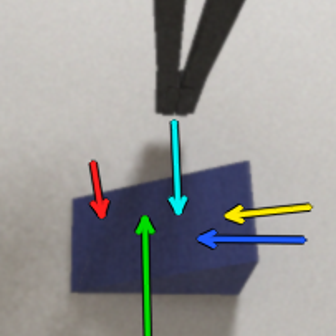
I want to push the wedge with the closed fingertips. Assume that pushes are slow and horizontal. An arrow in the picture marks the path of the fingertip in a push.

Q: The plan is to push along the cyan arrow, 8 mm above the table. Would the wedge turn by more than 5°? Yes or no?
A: No
